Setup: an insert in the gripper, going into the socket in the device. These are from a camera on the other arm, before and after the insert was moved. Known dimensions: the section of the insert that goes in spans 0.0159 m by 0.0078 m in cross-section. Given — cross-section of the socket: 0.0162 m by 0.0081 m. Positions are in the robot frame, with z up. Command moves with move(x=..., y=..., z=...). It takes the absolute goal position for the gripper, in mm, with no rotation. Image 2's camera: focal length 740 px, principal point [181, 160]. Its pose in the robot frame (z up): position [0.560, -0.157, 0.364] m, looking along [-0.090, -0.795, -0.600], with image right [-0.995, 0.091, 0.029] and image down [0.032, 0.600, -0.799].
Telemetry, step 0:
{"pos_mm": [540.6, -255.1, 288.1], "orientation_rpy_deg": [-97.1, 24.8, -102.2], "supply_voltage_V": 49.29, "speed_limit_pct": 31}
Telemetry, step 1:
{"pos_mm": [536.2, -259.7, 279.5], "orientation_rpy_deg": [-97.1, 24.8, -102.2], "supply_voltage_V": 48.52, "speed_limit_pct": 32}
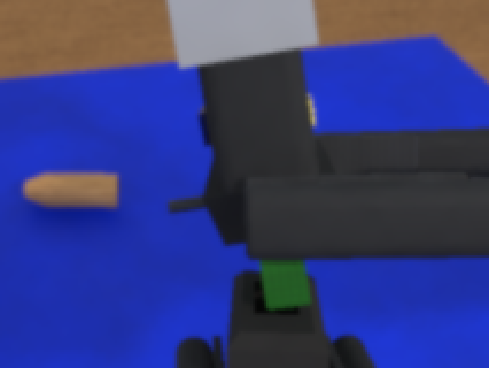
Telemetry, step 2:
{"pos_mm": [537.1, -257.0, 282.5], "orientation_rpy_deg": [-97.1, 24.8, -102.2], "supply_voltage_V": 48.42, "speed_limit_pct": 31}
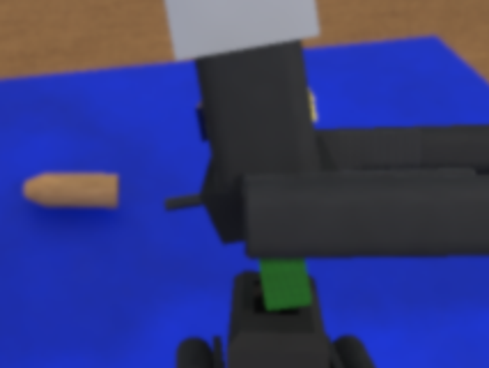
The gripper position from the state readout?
[537.1, -257.0, 282.5]
